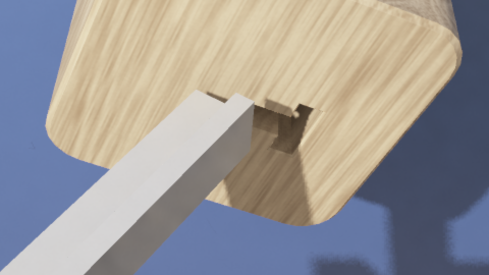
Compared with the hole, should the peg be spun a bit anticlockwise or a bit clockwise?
clockwise

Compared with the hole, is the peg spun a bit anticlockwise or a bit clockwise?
anticlockwise

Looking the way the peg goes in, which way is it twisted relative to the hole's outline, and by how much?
Counterclockwise, 21°

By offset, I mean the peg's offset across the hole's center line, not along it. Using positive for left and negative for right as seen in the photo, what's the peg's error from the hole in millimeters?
+10 mm

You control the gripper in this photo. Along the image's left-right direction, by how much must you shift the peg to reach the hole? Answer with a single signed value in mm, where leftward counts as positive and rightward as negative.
-10 mm

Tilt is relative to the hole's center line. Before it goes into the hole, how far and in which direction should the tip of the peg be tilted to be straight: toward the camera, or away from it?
3° toward the camera

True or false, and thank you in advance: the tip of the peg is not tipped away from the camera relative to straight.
False

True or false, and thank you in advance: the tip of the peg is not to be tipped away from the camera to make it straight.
True

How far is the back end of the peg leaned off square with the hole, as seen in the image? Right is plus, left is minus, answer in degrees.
-32°

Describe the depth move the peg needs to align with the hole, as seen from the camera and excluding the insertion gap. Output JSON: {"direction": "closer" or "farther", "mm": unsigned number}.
{"direction": "farther", "mm": 9}

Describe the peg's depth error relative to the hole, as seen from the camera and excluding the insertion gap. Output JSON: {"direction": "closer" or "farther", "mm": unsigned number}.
{"direction": "closer", "mm": 9}

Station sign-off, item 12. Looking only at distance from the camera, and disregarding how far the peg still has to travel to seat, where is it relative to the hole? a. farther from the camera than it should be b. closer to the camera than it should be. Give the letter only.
b
